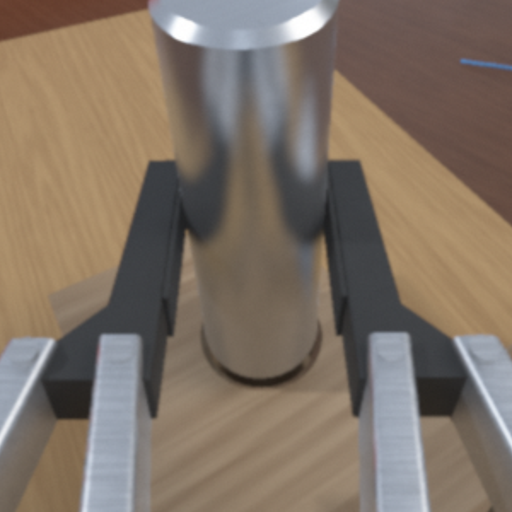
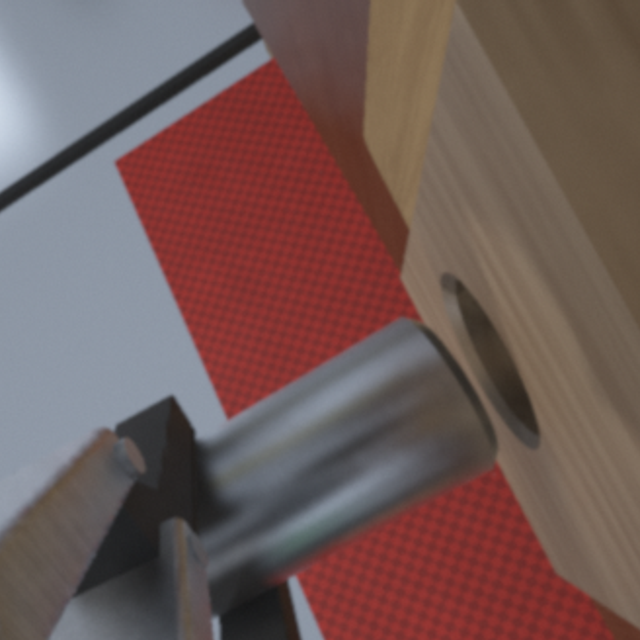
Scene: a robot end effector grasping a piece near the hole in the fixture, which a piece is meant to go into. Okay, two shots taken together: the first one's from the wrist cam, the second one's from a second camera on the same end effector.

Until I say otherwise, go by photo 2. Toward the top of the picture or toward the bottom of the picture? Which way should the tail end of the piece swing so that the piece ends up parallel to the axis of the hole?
up
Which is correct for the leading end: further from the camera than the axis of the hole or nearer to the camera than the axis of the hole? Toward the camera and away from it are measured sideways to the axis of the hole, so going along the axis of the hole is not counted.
nearer
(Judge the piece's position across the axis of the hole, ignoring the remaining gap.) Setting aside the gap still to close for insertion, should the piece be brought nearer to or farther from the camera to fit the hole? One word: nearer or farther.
farther
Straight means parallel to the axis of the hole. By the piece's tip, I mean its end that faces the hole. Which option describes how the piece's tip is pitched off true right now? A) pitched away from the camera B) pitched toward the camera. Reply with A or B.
A
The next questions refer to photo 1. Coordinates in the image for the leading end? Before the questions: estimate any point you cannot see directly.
[261, 326]
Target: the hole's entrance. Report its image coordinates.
[261, 332]
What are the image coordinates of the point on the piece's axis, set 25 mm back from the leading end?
[258, 274]
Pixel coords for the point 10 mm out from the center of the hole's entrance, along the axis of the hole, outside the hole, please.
[261, 311]
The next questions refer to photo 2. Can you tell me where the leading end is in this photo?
[454, 387]
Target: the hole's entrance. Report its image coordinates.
[487, 361]
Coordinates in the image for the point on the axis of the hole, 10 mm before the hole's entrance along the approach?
[434, 388]
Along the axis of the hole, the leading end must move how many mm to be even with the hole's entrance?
7.2 mm
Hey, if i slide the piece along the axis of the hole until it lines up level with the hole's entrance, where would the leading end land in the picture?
[494, 368]
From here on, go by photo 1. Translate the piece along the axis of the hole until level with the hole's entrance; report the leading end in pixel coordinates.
[260, 341]
